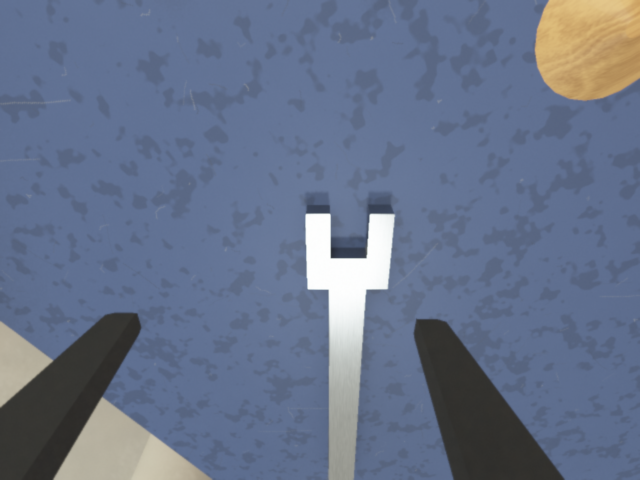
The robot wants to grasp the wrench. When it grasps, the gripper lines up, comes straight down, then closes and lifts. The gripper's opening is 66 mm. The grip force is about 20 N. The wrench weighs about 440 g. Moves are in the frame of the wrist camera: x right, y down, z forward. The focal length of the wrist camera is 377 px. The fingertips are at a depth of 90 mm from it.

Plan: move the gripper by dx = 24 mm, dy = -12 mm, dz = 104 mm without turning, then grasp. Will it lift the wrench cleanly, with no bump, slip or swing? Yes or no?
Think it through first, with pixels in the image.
Open fingertips: (281, 254) and (409, 257)
Their height above the table: 7 mm
Way in: clear.
The fingers overlap it by 4 mm from their tips.
Width at the pads: 41 mm
Once gripped, the pads press on it head-on.
Weight: about 440 g
Center of mass: (344, 361), 78 mm horizontally from the middle of where it's gripped
That's more twist than the pads can resist.
Answer: No

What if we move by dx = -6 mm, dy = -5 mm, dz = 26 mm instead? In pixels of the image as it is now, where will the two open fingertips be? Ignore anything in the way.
(158, 286) and (372, 290)

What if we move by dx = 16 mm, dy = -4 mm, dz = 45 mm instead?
(245, 283) and (428, 286)

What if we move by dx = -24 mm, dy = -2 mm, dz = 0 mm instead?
(41, 311) and (316, 317)
